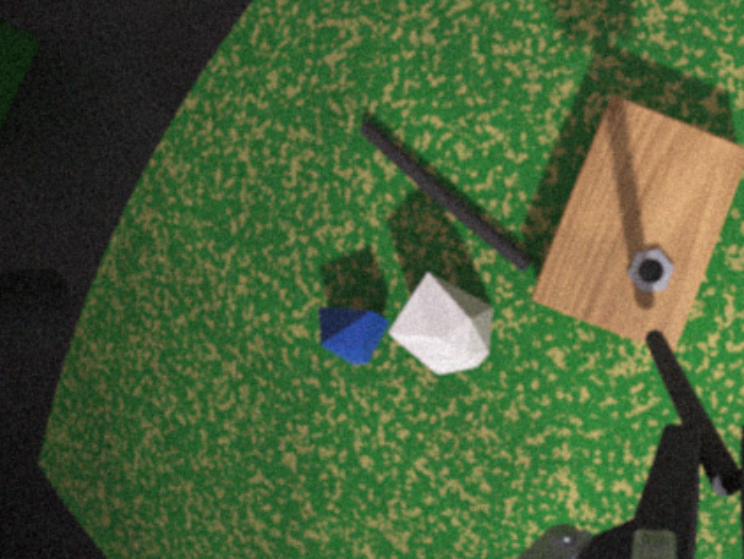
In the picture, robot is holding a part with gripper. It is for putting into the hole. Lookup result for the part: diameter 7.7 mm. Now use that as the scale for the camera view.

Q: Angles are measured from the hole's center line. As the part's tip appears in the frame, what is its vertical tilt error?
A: Tip tilted up

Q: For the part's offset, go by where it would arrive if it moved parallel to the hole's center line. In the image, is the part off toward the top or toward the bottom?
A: Bottom

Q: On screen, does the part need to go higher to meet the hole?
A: Yes

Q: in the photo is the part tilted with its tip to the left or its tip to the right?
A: left

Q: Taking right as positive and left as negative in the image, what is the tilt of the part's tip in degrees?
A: -7°
